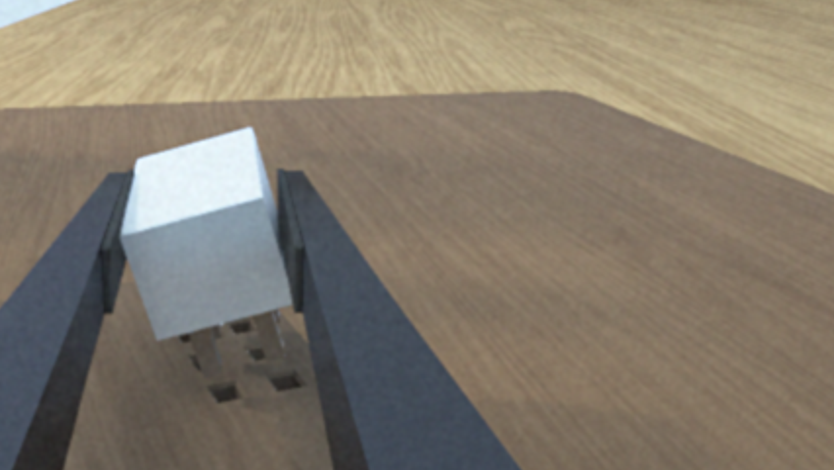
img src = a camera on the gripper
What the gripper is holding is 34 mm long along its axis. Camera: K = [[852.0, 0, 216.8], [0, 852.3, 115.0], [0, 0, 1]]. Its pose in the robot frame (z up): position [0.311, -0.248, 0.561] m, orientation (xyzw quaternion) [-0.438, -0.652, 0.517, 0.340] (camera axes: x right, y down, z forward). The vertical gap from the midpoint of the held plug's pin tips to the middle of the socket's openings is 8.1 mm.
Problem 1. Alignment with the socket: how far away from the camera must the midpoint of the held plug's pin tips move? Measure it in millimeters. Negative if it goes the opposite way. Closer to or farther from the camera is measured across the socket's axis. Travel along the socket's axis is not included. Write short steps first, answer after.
Bottom at (242, 327), socket at (235, 355)
Gap along the axis ≈ 8.1 mm
Pushed straight in, it lands at (242, 364)
Its miss has a component of 8.7 px towards the camera
Scale that way ≈ 2.52 px/mm
Offset = 8.7 / 2.52 = 3.5 mm
=> 3.5

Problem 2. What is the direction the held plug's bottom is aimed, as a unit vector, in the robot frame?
[-0.16, 0.23, -0.96]

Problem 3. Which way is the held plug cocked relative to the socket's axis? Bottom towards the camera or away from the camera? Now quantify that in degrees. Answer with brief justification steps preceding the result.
If it were straight, the held plug would be seen about 63° from end-on
It's seen about 60° from end-on
Its back end leans 63 - 60 = 3° towards the camera, so its bottom points away from the camera
=> Away, 3°

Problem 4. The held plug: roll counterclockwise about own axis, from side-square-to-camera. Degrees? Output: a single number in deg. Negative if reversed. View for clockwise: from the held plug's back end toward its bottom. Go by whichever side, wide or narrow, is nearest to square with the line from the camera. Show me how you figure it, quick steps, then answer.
Across its bottom, its midline runs from (204, 337) to (279, 317)
Square to the camera, that would run from (204, 340) to (279, 315)
So it's rolled about 7° clockwise
=> -7

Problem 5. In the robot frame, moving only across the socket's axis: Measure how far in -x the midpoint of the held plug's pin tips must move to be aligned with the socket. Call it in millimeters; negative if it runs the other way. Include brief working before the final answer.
Move right ≈ -1.3 mm, along [-0.36, 0.93, 0.00]
Move away from the camera ≈ 3.5 mm, along [-0.93, -0.36, 0.00]
x: -1.3 × -0.36 + 3.5 × -0.93 = -2.8 mm
=> 2.8

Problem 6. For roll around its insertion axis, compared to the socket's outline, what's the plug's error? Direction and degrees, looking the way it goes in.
Clockwise 18°

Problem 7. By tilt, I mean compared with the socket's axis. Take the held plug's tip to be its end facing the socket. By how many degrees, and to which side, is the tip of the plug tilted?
16° to the right

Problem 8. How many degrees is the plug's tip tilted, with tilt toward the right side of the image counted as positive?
16°

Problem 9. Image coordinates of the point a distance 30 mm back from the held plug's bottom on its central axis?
(198, 193)

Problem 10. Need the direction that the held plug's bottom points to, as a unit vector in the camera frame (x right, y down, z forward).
[0.28, 0.92, 0.28]

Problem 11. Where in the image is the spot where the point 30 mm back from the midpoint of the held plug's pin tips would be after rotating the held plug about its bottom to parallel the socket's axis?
(241, 183)

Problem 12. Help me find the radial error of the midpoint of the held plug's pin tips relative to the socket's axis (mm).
3.7 mm

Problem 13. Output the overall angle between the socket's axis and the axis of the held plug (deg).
16°
